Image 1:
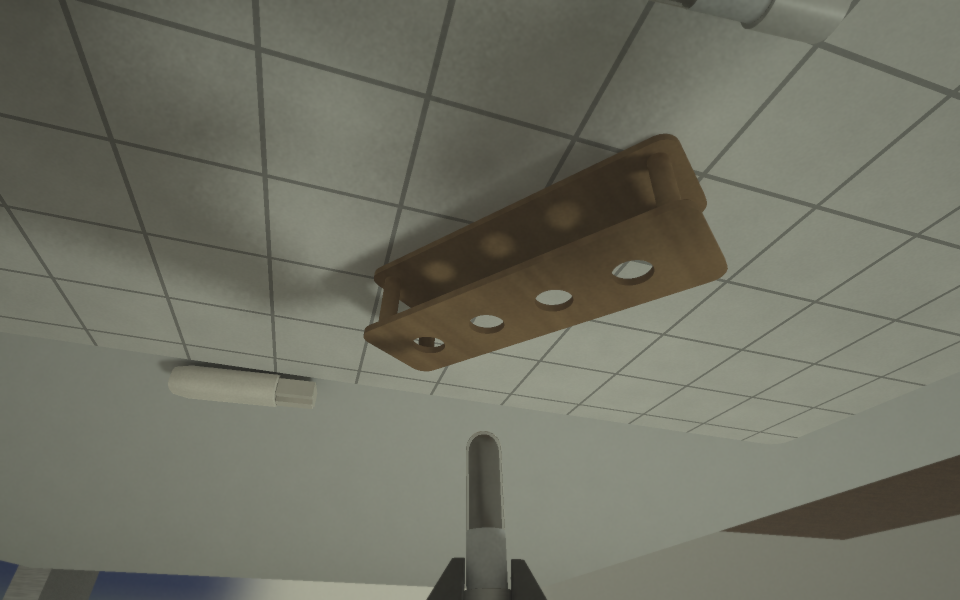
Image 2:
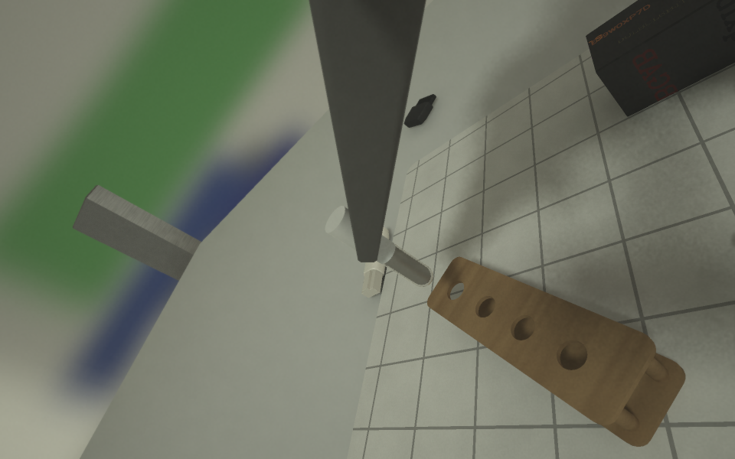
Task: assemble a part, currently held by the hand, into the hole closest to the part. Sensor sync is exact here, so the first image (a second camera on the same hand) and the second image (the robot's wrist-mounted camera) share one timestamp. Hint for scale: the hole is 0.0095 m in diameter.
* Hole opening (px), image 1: x=486, y=324
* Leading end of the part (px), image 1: x=483, y=432
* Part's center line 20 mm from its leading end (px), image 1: x=485, y=519
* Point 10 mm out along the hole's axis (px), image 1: x=486, y=358
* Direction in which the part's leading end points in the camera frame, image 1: [-0.02, -0.82, 0.57]
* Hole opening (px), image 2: x=485, y=306
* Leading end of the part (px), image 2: x=429, y=280
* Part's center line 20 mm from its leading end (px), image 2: x=391, y=256
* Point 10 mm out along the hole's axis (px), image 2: x=469, y=295
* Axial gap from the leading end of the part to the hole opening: 27.7 mm
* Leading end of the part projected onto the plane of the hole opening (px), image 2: x=474, y=312
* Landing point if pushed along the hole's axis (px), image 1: x=485, y=334
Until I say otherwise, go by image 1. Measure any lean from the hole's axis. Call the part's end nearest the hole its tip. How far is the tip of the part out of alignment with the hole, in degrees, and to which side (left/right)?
3 degrees, left
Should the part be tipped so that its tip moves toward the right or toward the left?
Its tip should move toward the right.
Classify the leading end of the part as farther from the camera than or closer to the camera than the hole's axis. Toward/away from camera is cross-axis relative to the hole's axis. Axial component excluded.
Farther
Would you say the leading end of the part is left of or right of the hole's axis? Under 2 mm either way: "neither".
neither
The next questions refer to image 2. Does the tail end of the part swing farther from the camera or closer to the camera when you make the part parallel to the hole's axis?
Farther
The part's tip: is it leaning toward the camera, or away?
away
